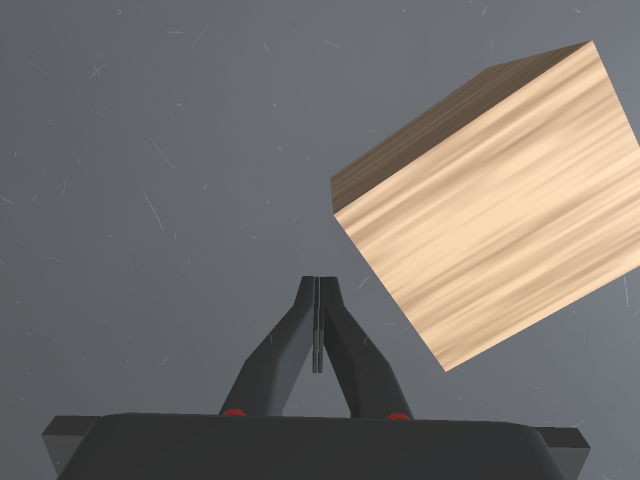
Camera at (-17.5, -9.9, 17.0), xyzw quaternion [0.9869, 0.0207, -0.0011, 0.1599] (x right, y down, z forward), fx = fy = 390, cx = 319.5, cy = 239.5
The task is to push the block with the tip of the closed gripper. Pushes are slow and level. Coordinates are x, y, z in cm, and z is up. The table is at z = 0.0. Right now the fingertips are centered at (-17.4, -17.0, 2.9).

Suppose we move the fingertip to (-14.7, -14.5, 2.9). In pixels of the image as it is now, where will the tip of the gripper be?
(392, 240)

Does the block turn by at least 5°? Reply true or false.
false
